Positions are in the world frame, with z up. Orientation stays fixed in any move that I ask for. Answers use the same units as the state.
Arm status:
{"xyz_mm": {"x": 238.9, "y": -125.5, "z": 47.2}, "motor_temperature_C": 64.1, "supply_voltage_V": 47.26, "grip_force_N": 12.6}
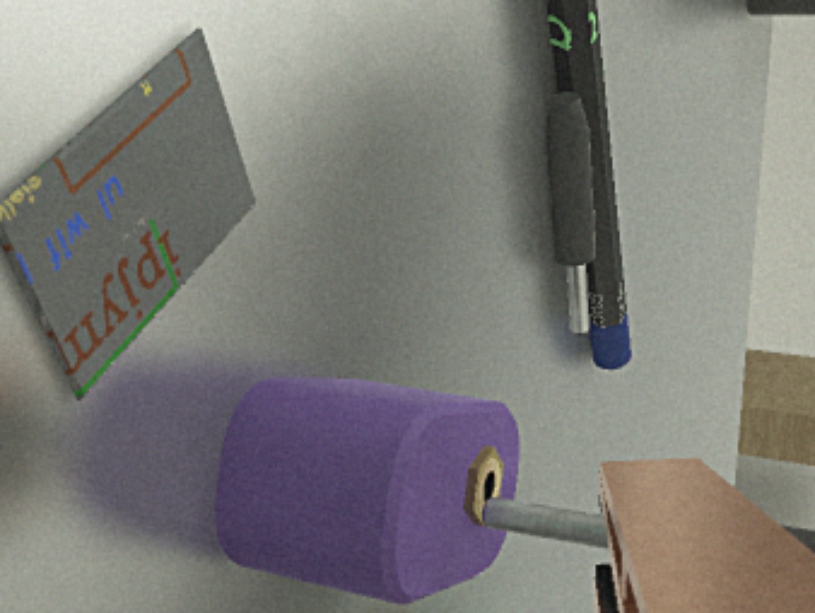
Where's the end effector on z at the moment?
47.2 mm
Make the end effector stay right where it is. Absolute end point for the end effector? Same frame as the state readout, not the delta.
{"x": 238.9, "y": -125.5, "z": 47.2}
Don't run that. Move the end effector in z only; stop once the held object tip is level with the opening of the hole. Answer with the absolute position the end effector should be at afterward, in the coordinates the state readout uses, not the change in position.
{"x": 238.9, "y": -125.5, "z": 45.0}
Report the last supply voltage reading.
47.26 V
